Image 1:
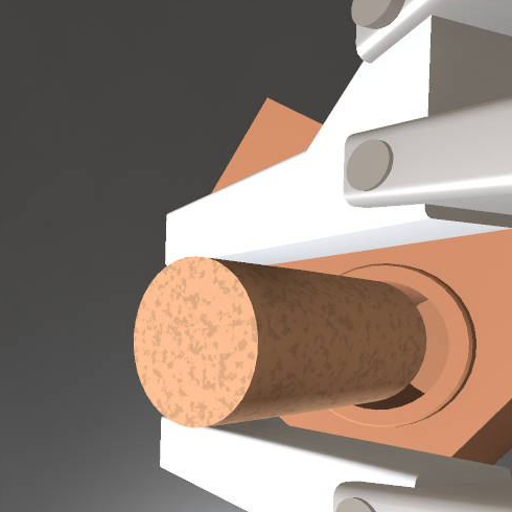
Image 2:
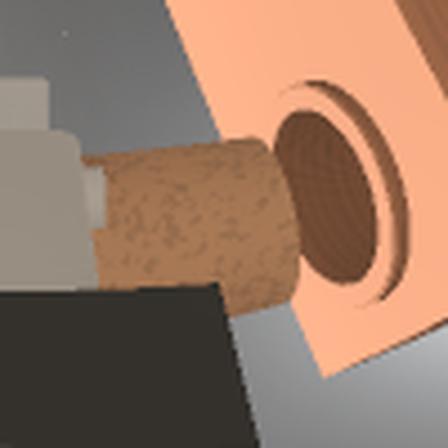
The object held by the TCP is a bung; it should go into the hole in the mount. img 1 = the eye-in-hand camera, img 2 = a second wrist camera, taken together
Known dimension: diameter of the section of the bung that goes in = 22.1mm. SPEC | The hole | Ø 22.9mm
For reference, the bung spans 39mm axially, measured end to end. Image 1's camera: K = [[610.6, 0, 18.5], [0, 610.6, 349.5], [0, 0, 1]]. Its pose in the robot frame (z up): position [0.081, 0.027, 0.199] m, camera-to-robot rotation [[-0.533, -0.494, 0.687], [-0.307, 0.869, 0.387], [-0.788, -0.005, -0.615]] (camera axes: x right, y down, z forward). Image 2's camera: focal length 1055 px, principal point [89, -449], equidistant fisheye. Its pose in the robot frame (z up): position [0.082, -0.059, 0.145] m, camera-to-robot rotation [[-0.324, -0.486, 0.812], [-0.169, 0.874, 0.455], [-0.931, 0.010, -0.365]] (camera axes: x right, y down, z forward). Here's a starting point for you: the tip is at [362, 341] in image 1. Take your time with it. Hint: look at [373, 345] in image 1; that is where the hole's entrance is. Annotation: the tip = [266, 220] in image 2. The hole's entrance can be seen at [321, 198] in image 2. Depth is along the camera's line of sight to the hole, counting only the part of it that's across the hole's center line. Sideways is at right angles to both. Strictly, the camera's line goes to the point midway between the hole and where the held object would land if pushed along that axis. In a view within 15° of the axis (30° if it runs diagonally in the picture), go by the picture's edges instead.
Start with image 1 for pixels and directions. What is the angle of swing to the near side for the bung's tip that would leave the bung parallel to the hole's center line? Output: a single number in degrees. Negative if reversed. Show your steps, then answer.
If it were straight, the bung would be seen about 23° from end-on
It's seen about 32° from end-on
Its back end leans 32 - 23 = 9° to the far side, so its tip points to the near side
Final answer: -9
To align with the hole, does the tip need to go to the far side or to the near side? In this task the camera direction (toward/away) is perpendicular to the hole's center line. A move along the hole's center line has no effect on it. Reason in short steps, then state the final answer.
Image 1: tip at [362, 341], hole at [373, 345]
Image 2: tip at [266, 220], hole at [321, 198]
Let g be the gap along the axis, d the offset away from image 1's camera, and s the offset downward in image 1
s ≈ -0.7 mm
In image 1 it looks 1.7 mm out along the axis: 0.37 g + 0.93 d + 0.01 s = 1.7
In image 2 it looks 6.6 mm out along the axis: 0.88 g + 0.35 d + 0.32 s = 6.6
Solving: g = 8.3 mm, d = -1.5 mm
Final answer: Far side
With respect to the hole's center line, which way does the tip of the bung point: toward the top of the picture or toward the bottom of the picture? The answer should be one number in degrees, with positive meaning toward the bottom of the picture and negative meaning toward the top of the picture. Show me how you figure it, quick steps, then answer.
Tip at [362, 341]
30 mm back along its center line: [234, 341]
If it were straight, that would be at [265, 338]
The difference has a component of 4.5 px toward the bottom of the picture
At about 7.12 px/mm, that's 4.5 / 7.12 = 0.6 mm
Its back end leans asin(0.6 / 30) = 1° that way, so its tip points toward the top of the picture
Final answer: -1
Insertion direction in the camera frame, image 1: [0.79, 0.00, 0.62]
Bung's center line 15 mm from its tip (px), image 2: [135, 244]
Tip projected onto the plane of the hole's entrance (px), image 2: [328, 200]
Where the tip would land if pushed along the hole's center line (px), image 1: [383, 341]
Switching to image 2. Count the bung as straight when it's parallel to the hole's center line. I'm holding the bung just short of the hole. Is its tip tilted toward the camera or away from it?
Toward the camera.
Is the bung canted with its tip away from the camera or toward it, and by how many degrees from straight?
Tip toward the camera, 8°
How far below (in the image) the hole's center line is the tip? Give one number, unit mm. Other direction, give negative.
0.5
